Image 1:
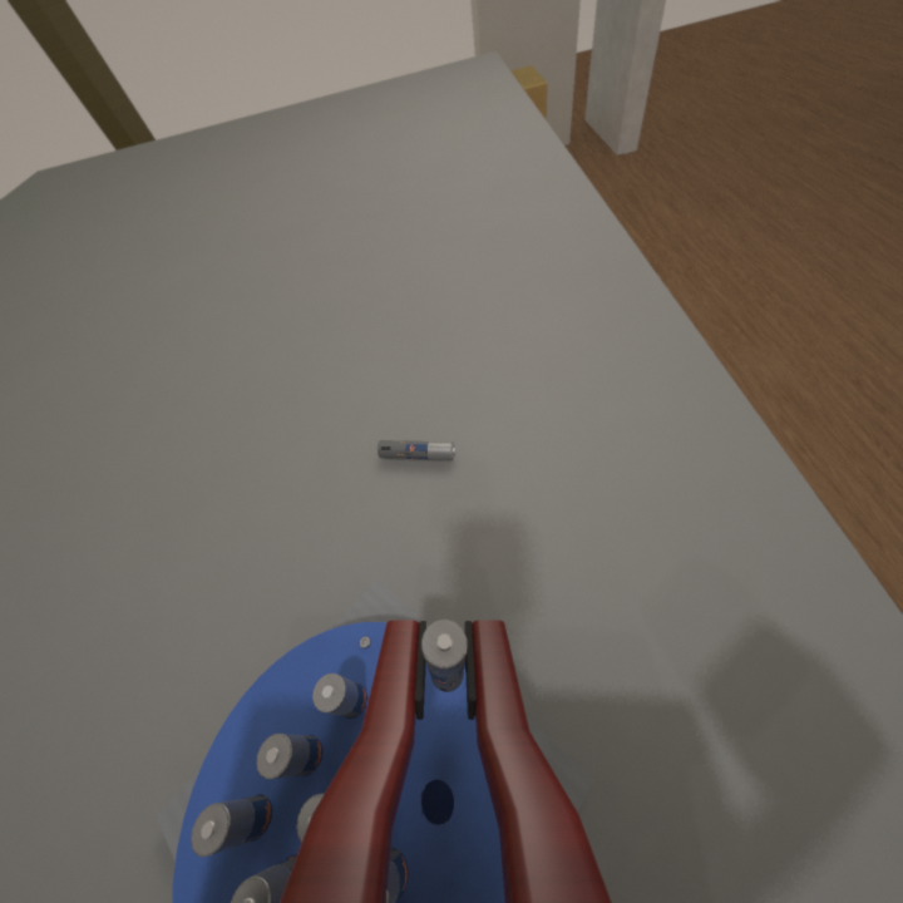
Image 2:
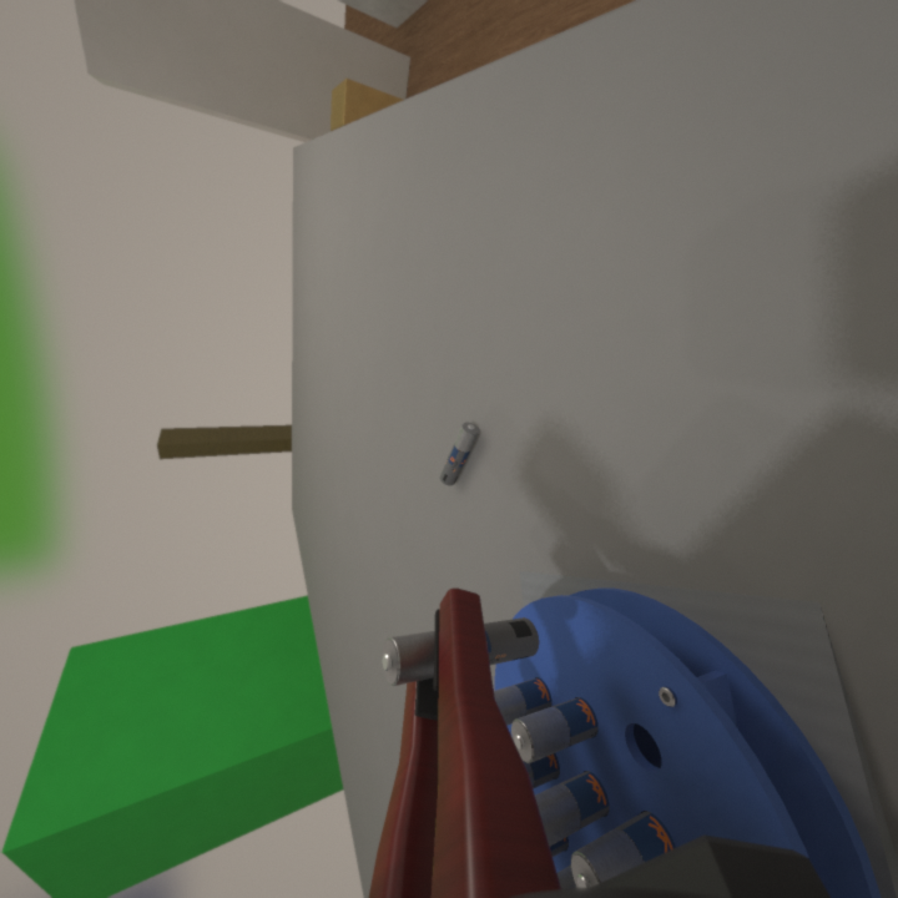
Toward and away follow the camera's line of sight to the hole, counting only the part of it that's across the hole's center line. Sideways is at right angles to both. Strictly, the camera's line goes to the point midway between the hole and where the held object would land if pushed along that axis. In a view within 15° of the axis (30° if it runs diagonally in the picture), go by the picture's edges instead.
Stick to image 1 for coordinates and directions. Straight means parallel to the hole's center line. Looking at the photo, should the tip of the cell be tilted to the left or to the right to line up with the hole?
To the right.
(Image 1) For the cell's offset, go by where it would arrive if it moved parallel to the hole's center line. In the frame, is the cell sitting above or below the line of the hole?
Above
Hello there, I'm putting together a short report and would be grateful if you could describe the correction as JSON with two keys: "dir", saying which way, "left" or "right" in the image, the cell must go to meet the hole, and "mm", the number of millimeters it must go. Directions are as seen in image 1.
{"dir": "left", "mm": 6}
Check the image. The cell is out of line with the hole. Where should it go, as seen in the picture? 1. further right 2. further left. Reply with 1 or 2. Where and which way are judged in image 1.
2
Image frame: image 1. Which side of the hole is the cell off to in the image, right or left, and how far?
Right, 6 mm
